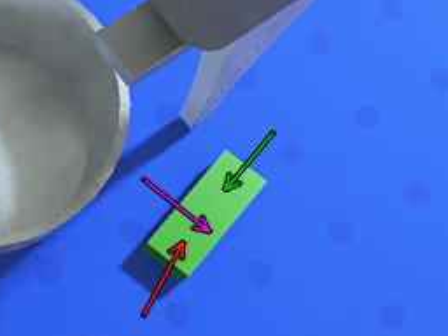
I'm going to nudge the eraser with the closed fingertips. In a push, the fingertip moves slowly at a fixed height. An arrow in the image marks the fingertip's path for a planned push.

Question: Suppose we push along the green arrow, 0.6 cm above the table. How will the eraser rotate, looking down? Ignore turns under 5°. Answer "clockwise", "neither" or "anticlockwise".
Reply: neither
